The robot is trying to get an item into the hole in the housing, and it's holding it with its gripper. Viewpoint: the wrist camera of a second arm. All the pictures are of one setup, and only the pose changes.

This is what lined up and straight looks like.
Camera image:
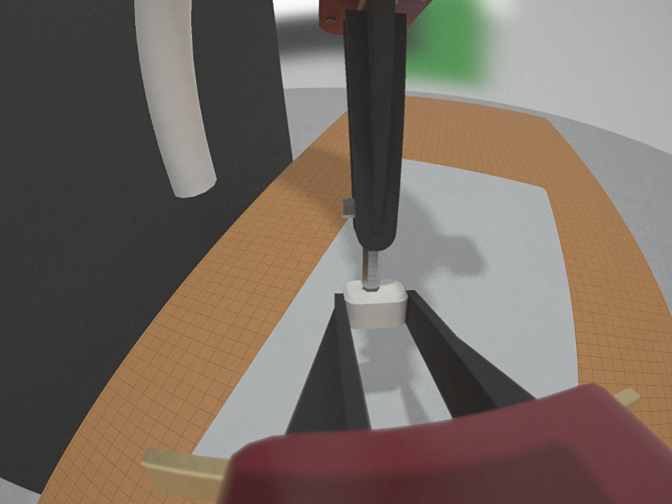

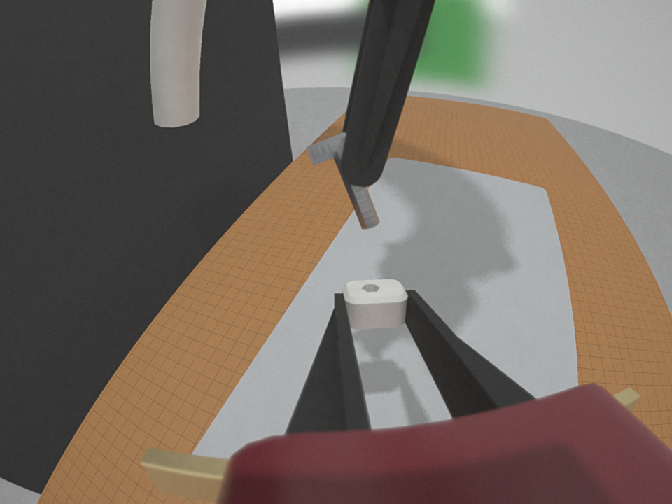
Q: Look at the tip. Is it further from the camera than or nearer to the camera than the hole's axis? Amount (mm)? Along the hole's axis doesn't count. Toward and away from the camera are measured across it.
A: Nearer, 1.3 mm
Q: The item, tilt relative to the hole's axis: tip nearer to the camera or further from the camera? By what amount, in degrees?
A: Nearer, 4 degrees
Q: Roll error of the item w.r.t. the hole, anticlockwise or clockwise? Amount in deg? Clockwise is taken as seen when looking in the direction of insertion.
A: Anticlockwise, 3 degrees
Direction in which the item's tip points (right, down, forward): [0.37, 0.90, 0.24]
